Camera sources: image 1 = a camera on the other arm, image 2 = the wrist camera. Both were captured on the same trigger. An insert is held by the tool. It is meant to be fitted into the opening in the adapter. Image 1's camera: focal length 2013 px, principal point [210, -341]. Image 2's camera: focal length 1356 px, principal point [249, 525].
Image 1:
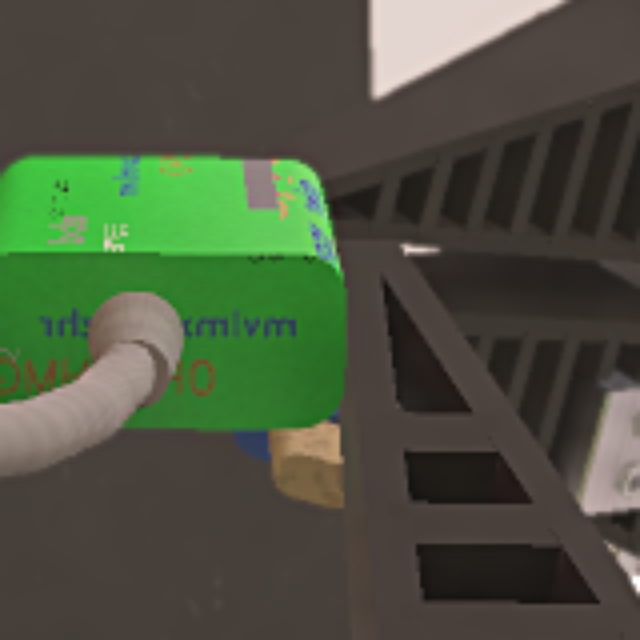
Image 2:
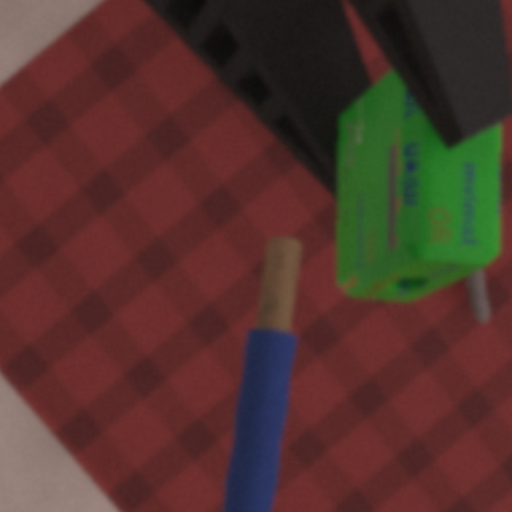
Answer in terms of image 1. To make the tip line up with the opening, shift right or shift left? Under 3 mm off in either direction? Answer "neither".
left
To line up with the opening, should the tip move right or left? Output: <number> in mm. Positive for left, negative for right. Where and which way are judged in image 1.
13
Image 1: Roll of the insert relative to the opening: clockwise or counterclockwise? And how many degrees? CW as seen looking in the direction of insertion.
counterclockwise, 15°
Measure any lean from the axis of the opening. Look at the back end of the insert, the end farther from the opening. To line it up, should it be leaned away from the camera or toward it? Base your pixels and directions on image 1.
Toward it
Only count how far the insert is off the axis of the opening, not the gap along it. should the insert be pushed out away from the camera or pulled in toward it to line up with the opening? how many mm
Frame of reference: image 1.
pulled in toward the camera, 22 mm
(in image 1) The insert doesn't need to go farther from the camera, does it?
No, it doesn't.
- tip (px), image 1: [317, 481]
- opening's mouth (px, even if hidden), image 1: [140, 225]
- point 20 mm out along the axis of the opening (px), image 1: [143, 150]
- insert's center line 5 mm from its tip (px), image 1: [312, 460]
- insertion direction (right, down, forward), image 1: [0.02, 0.06, -1.00]
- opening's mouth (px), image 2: [409, 284]
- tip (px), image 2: [284, 245]
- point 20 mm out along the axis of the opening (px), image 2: [407, 447]
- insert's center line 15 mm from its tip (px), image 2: [264, 382]
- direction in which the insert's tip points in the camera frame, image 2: [0.14, -0.99, 0.08]
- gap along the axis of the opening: 0 mm
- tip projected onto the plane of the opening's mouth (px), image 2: [284, 241]
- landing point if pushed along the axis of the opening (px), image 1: [317, 483]
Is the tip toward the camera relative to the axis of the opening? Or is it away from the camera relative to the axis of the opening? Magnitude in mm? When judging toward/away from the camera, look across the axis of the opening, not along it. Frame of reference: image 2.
toward, 21 mm
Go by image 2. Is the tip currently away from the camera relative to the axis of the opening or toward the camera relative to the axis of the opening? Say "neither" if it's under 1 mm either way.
toward
